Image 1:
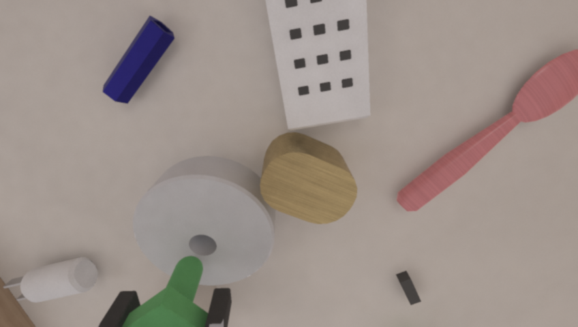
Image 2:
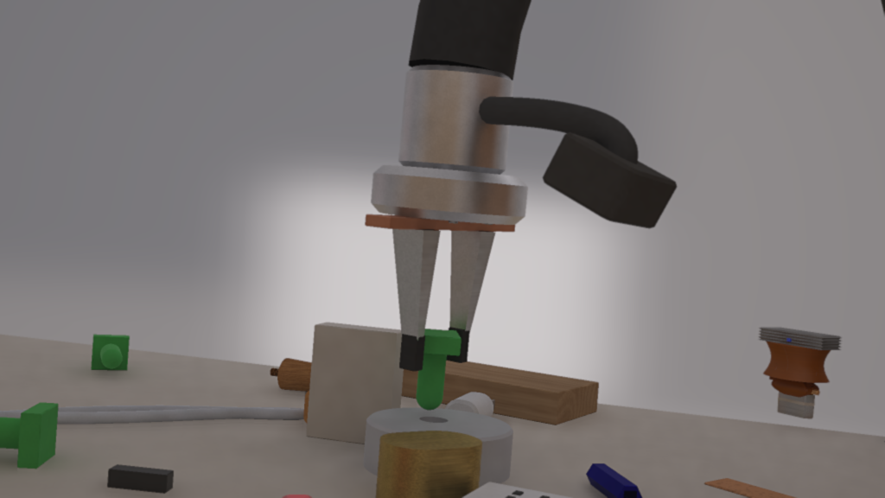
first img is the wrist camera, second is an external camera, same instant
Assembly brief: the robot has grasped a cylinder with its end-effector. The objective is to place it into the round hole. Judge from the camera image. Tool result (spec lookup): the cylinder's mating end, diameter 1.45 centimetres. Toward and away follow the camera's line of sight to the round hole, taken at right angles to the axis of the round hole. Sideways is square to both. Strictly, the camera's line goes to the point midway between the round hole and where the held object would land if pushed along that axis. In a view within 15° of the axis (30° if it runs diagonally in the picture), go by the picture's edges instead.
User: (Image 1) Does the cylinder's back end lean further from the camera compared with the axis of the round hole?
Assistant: no
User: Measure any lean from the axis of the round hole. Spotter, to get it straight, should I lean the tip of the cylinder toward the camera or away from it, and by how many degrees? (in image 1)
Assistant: Toward the camera, 2°
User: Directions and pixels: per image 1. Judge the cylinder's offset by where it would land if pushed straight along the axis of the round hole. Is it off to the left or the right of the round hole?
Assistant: left
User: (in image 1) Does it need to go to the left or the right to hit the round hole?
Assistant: right
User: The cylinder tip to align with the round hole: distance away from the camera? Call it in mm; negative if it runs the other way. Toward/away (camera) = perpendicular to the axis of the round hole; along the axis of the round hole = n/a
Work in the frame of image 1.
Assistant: -9.3
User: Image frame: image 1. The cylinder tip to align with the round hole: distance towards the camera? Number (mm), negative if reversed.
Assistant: 9.3
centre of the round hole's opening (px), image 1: (202, 245)
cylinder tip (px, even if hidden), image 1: (192, 260)
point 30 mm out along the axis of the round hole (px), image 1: (184, 292)
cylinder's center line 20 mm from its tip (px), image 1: (181, 290)
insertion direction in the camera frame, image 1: [-0.02, -0.43, 0.90]
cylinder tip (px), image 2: (428, 409)
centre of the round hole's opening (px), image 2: (433, 419)
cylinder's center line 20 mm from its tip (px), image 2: (431, 372)
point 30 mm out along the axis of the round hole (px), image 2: (438, 363)
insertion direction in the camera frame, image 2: [-0.08, 1.00, 0.02]
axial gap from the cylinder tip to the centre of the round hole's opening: 3.4 mm
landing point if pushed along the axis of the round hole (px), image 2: (427, 415)
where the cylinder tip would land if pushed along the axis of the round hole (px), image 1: (194, 255)
